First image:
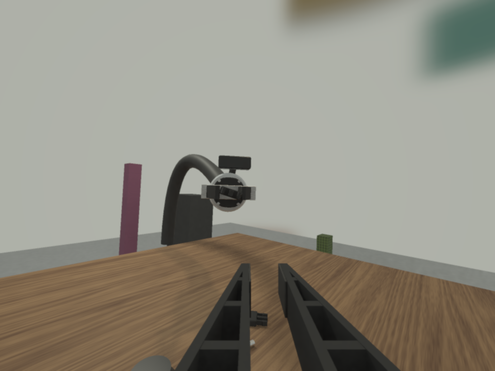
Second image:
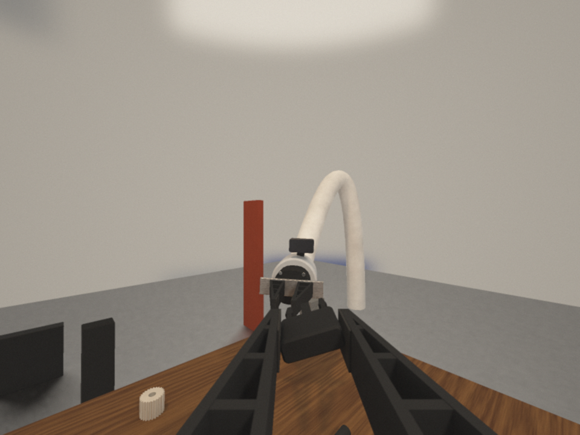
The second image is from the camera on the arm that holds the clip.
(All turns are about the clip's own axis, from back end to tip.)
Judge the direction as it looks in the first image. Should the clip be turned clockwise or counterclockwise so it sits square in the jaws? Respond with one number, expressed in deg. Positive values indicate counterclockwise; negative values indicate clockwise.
16
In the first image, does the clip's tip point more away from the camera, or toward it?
Toward
